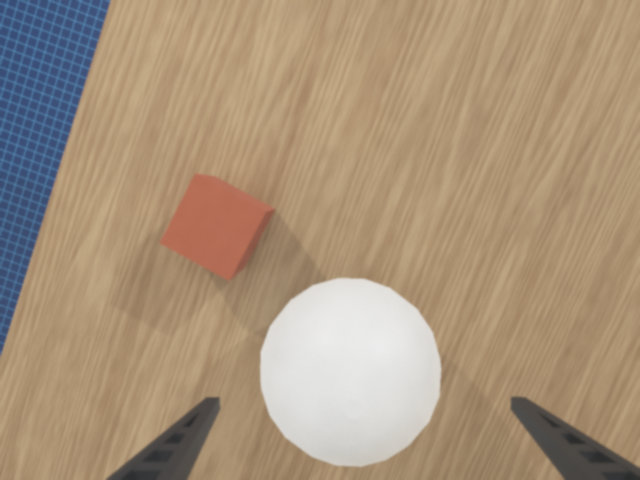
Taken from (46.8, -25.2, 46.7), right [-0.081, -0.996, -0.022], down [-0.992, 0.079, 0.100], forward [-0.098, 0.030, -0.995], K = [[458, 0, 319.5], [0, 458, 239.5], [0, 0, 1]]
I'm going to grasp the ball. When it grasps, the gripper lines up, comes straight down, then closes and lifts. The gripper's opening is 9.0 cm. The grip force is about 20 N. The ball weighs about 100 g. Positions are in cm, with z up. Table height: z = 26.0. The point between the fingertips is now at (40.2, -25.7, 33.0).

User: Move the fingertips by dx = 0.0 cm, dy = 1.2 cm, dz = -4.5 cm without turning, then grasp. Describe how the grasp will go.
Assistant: It's held firmly, and lifts cleanly.

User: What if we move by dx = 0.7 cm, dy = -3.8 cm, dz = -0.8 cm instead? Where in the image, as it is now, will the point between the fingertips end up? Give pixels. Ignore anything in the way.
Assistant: (477, 362)

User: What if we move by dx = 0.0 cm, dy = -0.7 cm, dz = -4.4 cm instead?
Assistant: (374, 352)
